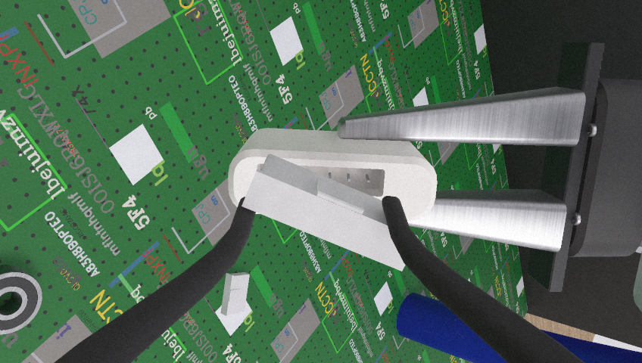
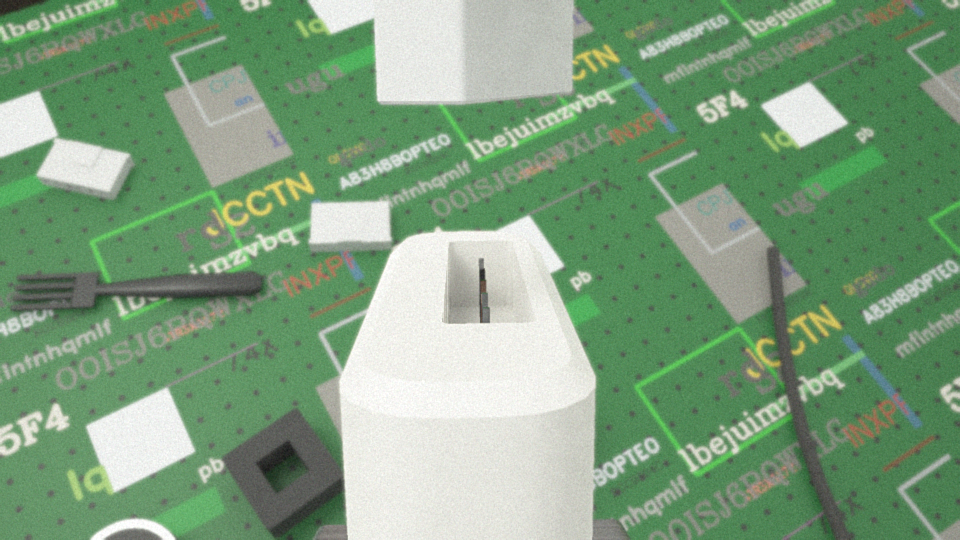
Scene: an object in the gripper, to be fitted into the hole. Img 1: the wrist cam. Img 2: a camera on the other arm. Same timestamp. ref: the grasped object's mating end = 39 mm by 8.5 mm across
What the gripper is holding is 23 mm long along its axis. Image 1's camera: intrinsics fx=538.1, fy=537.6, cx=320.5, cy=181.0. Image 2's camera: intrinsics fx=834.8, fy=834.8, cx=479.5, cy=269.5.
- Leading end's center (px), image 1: (329, 194)
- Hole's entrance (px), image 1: (320, 180)
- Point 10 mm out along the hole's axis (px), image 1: (320, 188)
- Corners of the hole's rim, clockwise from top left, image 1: (257, 163), (385, 169), (382, 196), (256, 190)
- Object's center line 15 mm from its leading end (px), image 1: (330, 211)
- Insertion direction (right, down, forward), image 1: [0.00, -0.25, 0.97]
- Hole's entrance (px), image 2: (484, 273)
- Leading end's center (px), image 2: (492, 97)
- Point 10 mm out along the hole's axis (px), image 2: (483, 186)
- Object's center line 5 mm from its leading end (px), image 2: (492, 49)
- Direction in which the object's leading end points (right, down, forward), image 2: [0.01, 0.97, 0.23]
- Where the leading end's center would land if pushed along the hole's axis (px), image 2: (493, 278)
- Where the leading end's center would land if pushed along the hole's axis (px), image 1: (328, 177)

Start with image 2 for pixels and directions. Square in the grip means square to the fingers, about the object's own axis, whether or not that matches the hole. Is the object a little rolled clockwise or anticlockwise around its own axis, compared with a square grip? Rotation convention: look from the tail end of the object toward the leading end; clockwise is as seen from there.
Clockwise

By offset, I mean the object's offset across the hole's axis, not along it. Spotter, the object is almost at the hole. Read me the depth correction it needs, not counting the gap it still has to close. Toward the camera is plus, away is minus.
-2.3 mm

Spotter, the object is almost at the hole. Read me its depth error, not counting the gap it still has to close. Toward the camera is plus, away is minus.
+2.3 mm

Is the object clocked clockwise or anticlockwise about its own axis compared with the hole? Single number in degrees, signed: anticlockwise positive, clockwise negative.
-21

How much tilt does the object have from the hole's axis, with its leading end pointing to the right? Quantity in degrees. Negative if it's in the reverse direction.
0
